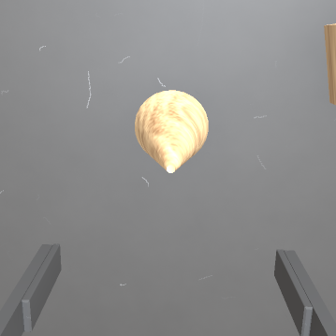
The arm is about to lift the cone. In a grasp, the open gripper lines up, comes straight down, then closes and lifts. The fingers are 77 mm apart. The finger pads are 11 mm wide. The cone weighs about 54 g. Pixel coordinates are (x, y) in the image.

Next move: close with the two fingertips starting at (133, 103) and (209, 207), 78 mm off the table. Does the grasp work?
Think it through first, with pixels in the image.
Way in: clear.
The fingers overlap it by 20 mm from their tips.
Width at the pads: 14 mm
Once gripped, the pads press on it about 15° from head-on.
Weight: about 54 g
Center of mass: (171, 135), 1 mm horizontally from the middle of where it's gripped
The pads can hold that.
Answer: Yes.
